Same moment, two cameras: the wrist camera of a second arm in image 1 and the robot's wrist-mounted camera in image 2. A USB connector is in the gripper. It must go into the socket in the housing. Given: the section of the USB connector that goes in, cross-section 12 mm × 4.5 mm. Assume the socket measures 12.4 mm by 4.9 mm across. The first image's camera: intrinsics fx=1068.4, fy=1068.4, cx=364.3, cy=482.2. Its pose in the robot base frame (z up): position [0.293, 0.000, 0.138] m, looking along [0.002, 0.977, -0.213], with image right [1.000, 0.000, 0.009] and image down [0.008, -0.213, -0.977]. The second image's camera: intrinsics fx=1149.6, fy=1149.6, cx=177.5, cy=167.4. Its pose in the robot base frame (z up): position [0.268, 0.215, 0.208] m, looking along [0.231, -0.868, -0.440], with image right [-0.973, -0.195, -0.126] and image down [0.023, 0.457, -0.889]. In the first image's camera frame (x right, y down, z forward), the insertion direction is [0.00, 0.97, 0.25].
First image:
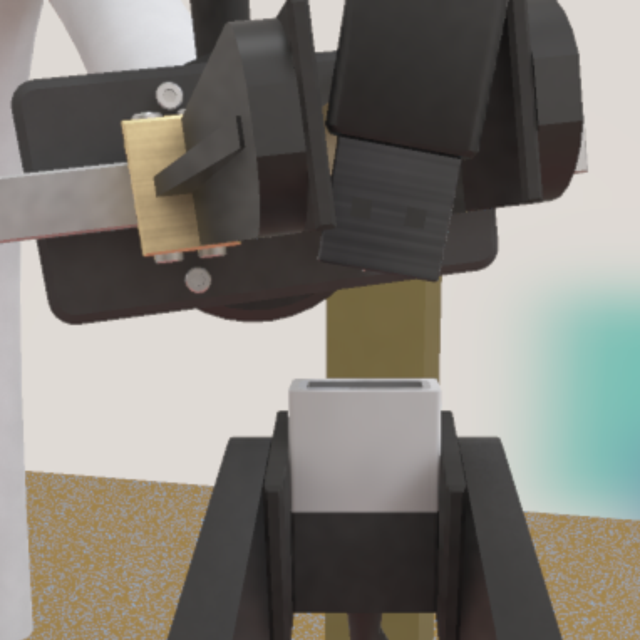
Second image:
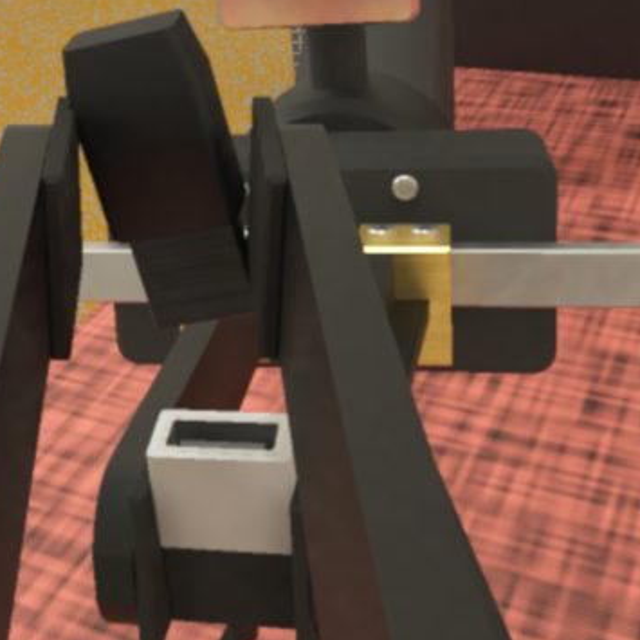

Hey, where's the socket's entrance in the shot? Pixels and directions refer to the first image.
(364,384)
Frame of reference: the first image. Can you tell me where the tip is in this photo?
(377,270)
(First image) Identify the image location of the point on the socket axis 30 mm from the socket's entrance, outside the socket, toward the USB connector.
(364,89)
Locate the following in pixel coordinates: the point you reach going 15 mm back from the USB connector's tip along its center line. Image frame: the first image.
(405,113)
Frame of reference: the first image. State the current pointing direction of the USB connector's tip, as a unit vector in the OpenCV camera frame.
[-0.17, 0.95, 0.26]
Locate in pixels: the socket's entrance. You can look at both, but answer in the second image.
(222,434)
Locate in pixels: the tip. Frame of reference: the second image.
(210,312)
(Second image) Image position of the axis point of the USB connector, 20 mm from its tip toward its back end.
(160,153)
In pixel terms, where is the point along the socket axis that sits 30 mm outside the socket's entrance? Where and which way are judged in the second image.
(194,196)
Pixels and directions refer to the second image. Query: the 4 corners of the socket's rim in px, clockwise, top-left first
(173,419), (279,423), (274,450), (164,446)
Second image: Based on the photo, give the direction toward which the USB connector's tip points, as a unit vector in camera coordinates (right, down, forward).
[0.28, 0.90, 0.35]
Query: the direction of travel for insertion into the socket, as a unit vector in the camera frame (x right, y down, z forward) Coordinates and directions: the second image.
[0.11, 0.91, 0.41]
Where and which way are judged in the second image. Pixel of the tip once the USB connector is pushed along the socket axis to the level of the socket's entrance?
(220,402)
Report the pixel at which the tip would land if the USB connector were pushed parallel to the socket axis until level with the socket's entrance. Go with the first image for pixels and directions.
(376,394)
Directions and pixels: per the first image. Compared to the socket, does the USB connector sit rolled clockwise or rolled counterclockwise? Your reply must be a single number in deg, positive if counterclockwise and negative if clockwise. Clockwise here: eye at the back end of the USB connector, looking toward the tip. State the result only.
1
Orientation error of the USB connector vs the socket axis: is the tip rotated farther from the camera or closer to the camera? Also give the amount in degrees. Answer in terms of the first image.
1° farther
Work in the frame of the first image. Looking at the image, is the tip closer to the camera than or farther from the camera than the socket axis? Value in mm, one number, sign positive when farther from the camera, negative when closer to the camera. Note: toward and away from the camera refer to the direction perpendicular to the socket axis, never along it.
-6.0
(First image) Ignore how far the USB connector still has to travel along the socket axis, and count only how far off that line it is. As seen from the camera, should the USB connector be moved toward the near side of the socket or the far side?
far
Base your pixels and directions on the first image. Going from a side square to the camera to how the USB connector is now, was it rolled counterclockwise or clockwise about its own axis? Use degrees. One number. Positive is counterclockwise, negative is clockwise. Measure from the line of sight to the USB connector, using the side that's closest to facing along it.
3
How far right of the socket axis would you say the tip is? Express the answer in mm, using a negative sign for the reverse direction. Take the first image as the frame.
1.3
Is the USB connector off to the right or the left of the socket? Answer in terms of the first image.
It's off to the right.
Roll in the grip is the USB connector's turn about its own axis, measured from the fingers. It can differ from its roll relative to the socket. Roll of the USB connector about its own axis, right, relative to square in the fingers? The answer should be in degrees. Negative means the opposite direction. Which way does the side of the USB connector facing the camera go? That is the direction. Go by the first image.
-11
